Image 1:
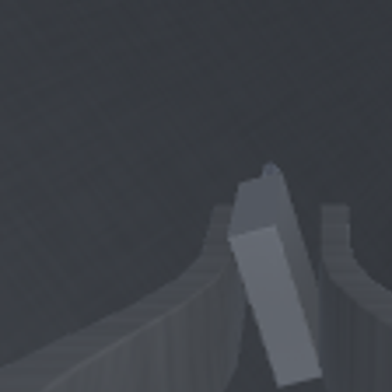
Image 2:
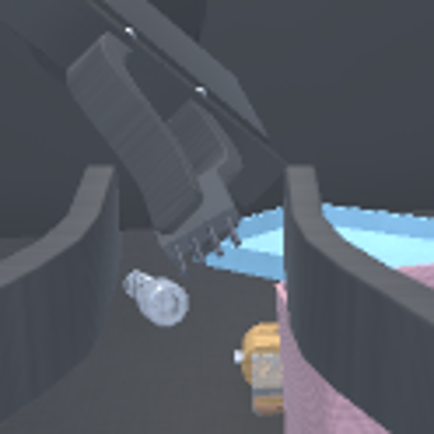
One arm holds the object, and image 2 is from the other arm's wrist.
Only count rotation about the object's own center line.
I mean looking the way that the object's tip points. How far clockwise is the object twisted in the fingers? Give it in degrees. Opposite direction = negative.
-16
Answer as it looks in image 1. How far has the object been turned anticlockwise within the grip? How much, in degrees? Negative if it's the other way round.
+16
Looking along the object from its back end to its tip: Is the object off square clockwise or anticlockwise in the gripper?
Anticlockwise
